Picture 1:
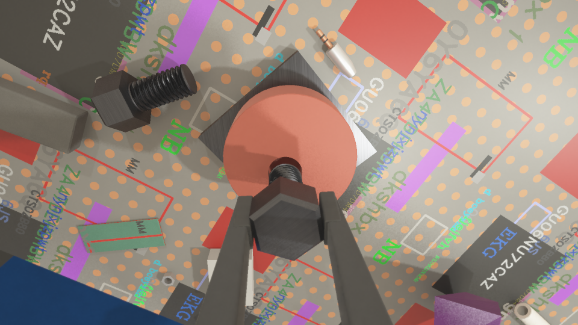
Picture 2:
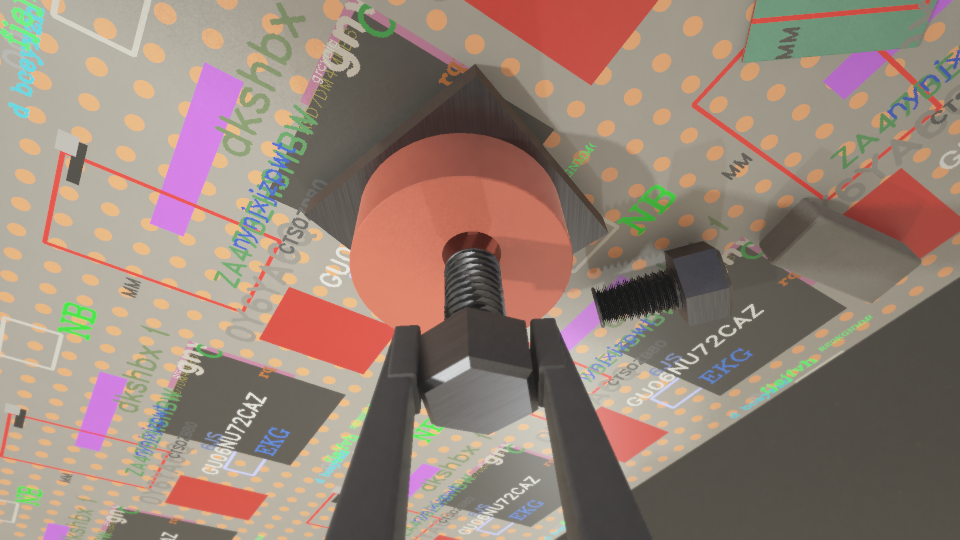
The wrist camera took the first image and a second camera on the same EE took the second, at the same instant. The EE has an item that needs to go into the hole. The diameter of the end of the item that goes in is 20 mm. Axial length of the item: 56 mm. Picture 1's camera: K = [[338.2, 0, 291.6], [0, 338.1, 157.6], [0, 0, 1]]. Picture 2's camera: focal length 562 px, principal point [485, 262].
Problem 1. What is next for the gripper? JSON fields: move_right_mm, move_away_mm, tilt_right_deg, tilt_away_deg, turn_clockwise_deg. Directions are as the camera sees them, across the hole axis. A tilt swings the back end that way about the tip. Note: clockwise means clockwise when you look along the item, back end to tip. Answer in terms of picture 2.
{"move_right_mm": 0.0, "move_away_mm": 0.2, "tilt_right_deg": 0, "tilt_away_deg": 0, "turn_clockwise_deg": 0}
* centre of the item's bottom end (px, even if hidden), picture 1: [285, 178]
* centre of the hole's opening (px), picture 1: [285, 172]
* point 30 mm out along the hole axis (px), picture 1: [286, 195]
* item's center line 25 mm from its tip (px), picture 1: [286, 197]
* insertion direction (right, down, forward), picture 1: [-0.04, -0.37, 0.93]
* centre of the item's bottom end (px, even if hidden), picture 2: [472, 267]
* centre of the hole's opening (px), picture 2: [471, 254]
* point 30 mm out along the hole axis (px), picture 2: [474, 315]
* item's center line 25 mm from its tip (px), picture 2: [475, 320]
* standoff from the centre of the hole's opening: 7.3 mm
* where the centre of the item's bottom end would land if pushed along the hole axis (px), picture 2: [471, 254]
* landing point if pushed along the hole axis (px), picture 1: [285, 173]
